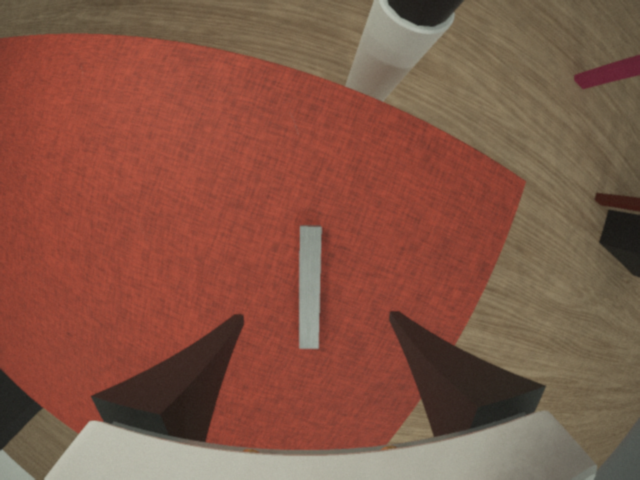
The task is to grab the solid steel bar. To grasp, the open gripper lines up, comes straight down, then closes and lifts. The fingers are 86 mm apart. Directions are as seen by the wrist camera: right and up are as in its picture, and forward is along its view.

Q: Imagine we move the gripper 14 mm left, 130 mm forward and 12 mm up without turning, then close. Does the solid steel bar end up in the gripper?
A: Yes

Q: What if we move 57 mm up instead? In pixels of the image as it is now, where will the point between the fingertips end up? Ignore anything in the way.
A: (316, 220)

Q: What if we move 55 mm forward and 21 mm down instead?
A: (317, 325)
